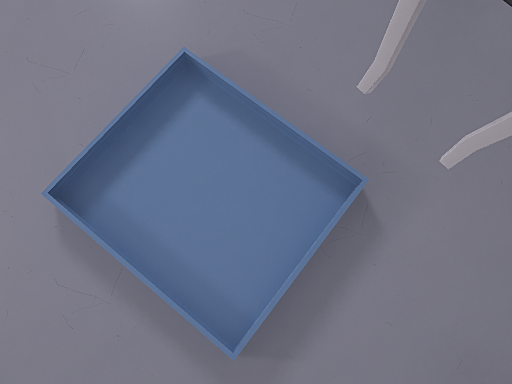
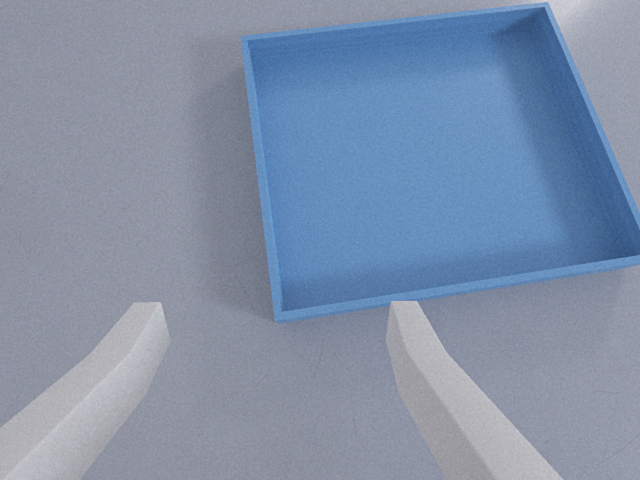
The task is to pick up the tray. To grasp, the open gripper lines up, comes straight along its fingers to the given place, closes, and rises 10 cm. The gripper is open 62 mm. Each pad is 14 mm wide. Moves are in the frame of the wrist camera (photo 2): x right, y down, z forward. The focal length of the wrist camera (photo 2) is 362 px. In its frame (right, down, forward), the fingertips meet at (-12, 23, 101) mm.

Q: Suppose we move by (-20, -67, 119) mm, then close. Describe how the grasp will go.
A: It's held firmly, and lifts cleanly.
